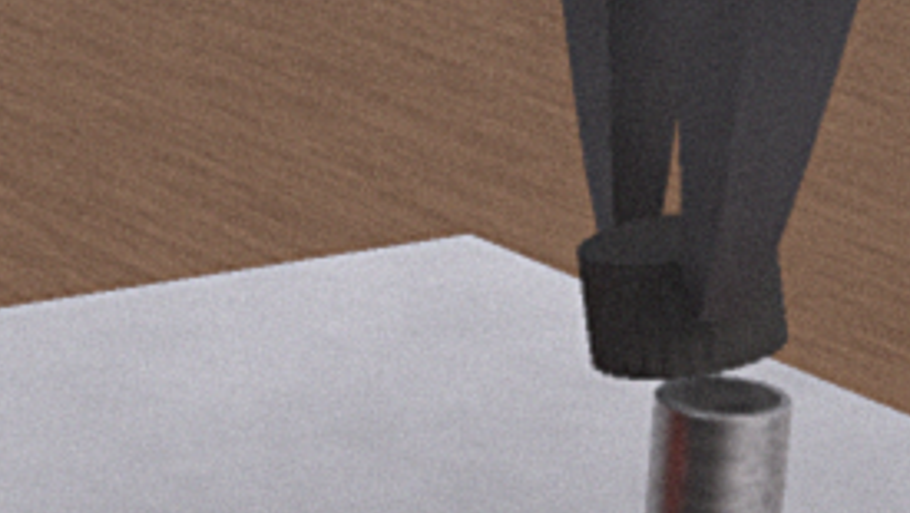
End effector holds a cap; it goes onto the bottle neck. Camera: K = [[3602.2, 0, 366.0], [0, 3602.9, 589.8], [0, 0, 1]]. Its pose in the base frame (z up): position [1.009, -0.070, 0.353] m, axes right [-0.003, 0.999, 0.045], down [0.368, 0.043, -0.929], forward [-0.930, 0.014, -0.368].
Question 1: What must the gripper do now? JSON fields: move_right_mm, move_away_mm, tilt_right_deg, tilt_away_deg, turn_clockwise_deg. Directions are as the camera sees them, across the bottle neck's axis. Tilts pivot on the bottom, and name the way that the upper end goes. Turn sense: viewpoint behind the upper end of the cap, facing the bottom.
{"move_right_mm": 4.1, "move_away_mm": -4.0, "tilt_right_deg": 11, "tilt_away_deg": -1, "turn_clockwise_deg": 0}
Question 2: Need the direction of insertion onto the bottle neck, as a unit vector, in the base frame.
[0.00, 0.00, -1.00]
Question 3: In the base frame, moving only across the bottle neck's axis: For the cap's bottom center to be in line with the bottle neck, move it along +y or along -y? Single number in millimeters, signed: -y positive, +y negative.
-3.6
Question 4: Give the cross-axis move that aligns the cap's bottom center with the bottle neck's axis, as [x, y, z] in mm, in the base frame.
[4.5, 3.6, 0.0]
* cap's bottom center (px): (689, 350)
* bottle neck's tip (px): (723, 395)
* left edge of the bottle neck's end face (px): (654, 389)
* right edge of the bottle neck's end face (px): (793, 400)
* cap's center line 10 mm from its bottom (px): (678, 262)
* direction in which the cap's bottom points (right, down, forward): [0.15, 0.93, 0.33]
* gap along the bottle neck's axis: 3.5 mm
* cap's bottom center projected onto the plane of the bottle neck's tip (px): (687, 381)
